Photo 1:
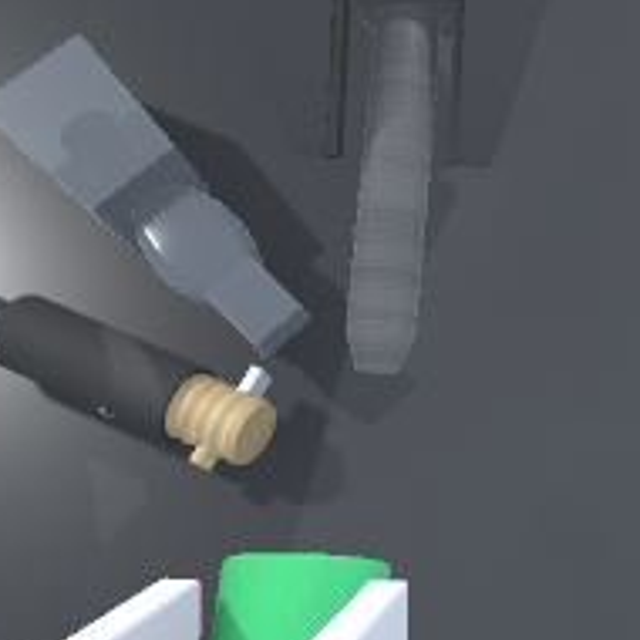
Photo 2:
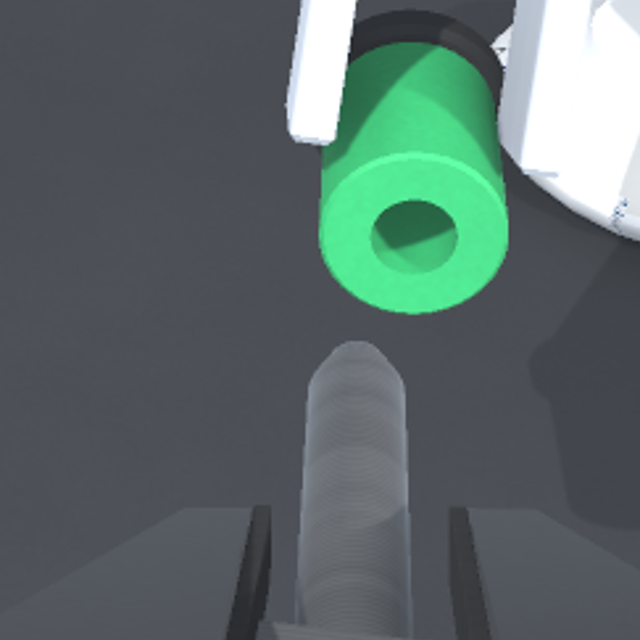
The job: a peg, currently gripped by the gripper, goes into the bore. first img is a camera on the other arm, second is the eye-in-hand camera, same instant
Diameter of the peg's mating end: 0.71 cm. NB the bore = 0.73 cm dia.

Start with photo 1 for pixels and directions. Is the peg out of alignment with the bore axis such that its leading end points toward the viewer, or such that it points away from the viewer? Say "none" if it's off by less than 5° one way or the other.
away
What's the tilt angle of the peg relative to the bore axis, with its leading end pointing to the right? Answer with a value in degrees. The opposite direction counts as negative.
1
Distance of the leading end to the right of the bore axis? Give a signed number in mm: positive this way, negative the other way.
4
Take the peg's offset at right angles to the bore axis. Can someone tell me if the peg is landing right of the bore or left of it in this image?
It's landing right of it.
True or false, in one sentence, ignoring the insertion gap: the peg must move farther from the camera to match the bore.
True, it must move farther from the camera.
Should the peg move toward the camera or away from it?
away
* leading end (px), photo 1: (377, 370)
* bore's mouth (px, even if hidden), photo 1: (308, 561)
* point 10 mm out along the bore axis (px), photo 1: (321, 460)
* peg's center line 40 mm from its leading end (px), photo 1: (410, 15)
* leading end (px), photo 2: (356, 366)
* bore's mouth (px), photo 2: (414, 237)
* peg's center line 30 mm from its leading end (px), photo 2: (353, 610)
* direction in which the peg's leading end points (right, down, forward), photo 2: [-0.01, -0.33, 0.95]
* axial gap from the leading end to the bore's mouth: 19 mm
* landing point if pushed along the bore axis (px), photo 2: (358, 227)
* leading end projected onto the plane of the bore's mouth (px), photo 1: (356, 562)
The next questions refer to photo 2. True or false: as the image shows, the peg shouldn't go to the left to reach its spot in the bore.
True
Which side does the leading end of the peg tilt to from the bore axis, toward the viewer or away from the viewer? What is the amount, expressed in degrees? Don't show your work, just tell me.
away, 7°
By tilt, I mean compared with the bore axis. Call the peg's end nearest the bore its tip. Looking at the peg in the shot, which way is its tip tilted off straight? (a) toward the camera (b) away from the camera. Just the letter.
b
